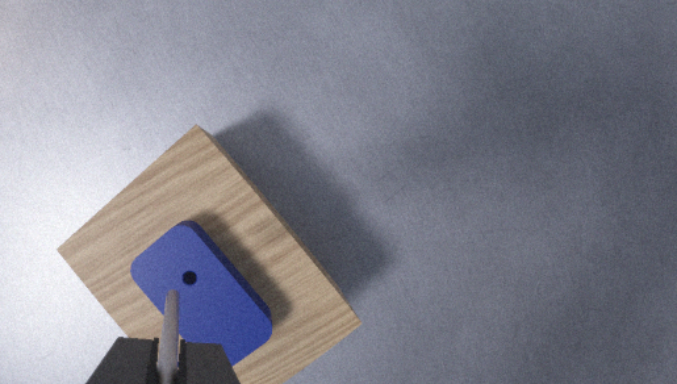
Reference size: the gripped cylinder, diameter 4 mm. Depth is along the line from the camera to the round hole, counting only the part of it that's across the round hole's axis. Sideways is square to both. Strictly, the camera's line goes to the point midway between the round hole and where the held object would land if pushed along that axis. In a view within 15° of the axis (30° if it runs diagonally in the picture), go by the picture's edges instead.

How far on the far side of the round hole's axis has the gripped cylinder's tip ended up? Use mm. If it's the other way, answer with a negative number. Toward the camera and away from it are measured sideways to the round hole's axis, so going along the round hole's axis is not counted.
-3
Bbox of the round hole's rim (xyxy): [182, 271, 196, 284]
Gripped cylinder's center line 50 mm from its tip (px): [167, 364]
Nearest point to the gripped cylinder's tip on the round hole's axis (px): [172, 306]
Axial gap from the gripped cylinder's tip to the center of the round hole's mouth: 38 mm
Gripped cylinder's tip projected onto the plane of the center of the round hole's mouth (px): [190, 269]
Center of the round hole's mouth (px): [189, 278]
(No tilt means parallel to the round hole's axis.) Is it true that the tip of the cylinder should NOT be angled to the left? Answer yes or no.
yes
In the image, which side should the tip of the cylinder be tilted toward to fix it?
Right
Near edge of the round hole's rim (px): [193, 272]
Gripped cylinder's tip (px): [172, 295]
